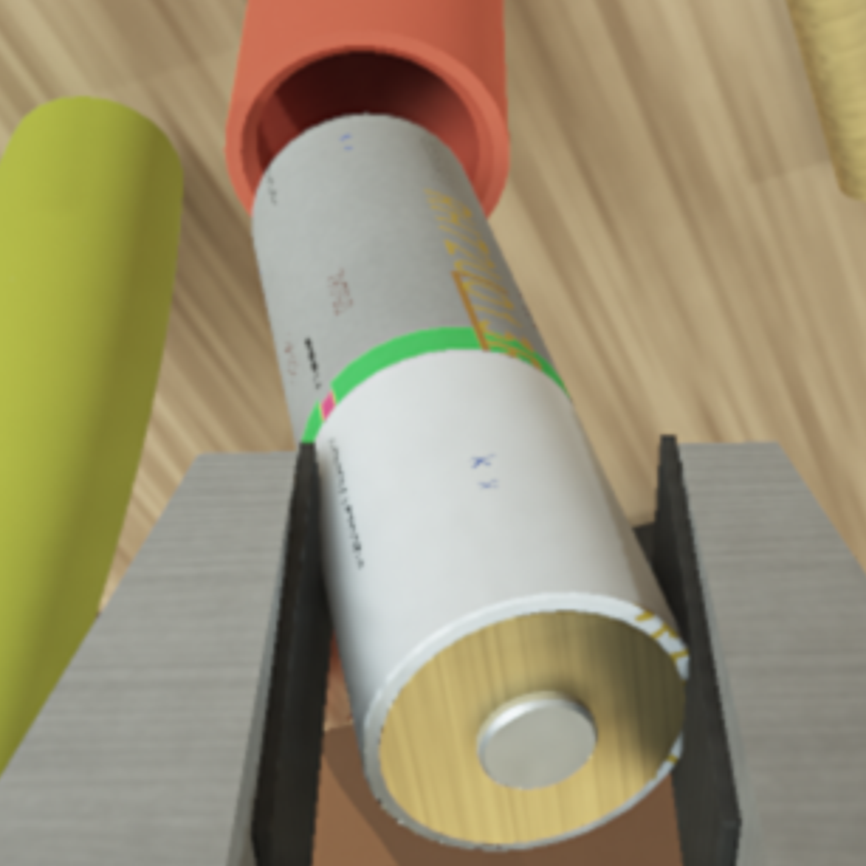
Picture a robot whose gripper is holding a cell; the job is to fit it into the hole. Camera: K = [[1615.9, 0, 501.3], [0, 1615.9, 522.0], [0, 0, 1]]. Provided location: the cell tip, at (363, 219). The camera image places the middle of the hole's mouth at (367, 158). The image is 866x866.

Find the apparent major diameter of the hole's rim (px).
224 px

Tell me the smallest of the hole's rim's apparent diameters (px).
188 px

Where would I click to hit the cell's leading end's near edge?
(366, 113)

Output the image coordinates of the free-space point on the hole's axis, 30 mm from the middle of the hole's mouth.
(355, 359)

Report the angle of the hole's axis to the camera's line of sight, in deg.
34°

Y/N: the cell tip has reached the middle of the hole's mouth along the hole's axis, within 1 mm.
no

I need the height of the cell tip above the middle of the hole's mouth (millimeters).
10 mm

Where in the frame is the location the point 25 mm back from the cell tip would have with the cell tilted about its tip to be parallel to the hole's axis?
(352, 399)

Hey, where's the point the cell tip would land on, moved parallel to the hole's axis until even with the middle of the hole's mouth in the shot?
(367, 158)

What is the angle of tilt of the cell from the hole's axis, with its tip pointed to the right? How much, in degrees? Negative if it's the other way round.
-10

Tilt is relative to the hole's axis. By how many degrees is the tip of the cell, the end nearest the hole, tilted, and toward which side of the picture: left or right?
10° to the left

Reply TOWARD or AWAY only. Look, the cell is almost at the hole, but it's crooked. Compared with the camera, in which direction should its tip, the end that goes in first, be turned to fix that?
TOWARD
